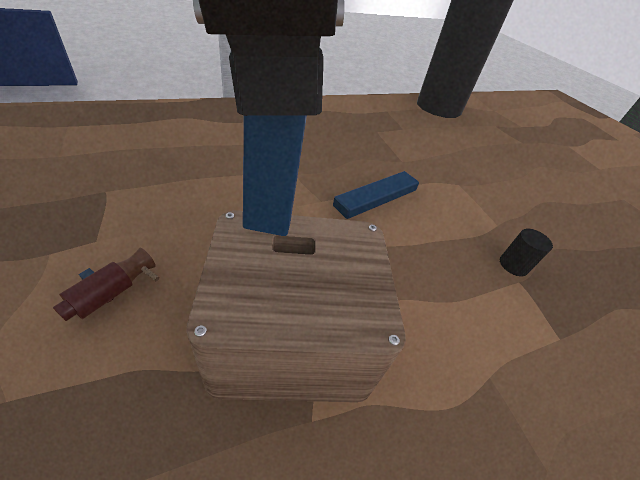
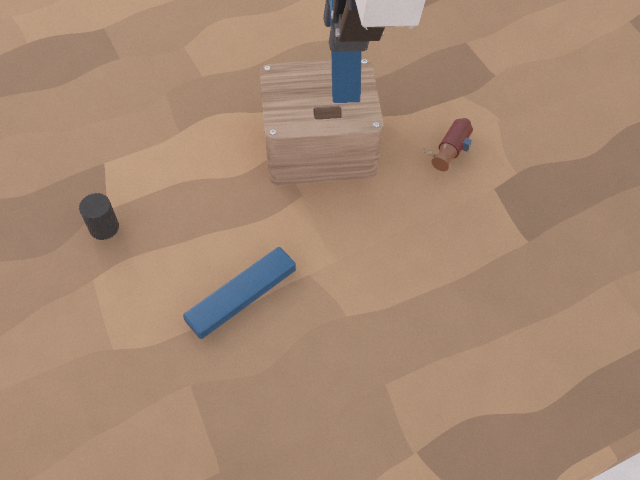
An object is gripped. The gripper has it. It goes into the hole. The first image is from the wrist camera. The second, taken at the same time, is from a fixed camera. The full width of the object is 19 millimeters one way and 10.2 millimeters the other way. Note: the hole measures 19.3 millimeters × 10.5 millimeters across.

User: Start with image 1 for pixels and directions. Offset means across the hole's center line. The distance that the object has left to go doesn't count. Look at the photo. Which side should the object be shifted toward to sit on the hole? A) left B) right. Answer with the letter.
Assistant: B
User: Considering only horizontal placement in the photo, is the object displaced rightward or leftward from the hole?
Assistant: It's displaced leftward.
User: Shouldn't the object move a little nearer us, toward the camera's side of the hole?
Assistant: No
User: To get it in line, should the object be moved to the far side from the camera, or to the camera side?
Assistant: To the far side from the camera, 1 mm.
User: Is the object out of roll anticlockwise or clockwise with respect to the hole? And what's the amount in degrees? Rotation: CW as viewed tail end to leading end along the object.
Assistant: 7 degrees clockwise
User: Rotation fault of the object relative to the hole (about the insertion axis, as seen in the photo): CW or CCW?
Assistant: CW
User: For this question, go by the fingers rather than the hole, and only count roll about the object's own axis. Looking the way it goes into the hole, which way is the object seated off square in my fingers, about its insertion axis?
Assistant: Clockwise
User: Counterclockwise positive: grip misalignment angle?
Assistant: -9°
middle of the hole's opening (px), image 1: (294, 244)
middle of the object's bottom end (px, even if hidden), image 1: (266, 226)
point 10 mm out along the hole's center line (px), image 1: (295, 228)
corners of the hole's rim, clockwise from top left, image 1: (273, 234), (314, 237), (315, 254), (271, 251)
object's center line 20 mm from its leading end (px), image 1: (269, 188)
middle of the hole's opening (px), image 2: (328, 112)
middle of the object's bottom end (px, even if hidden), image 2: (346, 98)
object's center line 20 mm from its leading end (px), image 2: (346, 77)
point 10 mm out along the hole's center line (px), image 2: (328, 102)
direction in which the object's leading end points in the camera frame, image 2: [0.03, 0.53, 0.85]
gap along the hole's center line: 11 mm
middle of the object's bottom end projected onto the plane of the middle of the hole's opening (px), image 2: (345, 109)
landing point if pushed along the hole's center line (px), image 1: (266, 244)
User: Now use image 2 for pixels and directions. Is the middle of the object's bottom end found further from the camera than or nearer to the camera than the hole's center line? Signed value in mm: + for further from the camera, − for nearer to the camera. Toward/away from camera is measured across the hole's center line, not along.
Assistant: 3
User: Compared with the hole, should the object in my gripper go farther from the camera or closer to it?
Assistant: It should go closer to the camera.
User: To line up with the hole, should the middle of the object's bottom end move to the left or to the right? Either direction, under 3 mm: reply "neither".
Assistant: left
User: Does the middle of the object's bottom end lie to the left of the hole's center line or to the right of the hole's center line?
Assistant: right
